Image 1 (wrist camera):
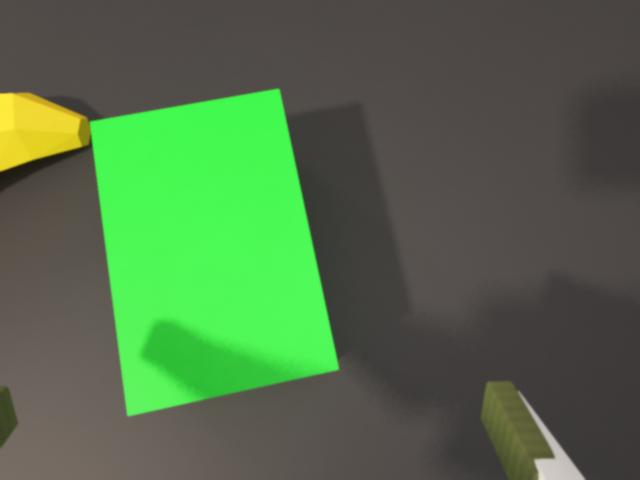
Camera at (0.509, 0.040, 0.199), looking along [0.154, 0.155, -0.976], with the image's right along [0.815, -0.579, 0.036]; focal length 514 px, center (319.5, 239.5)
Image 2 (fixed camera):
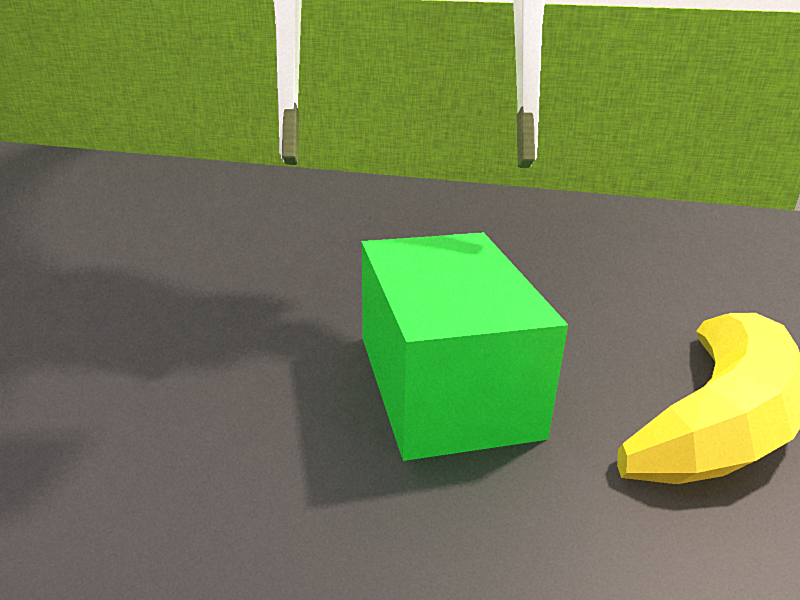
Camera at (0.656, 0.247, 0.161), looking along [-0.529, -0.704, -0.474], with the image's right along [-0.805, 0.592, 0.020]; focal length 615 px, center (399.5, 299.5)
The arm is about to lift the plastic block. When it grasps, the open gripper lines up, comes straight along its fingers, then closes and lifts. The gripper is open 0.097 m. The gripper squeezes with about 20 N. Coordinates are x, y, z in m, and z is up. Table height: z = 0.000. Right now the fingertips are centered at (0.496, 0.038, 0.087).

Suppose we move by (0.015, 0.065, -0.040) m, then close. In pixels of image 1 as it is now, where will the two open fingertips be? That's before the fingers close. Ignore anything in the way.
(27, 181) and (344, 183)

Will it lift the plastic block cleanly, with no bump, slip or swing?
Yes
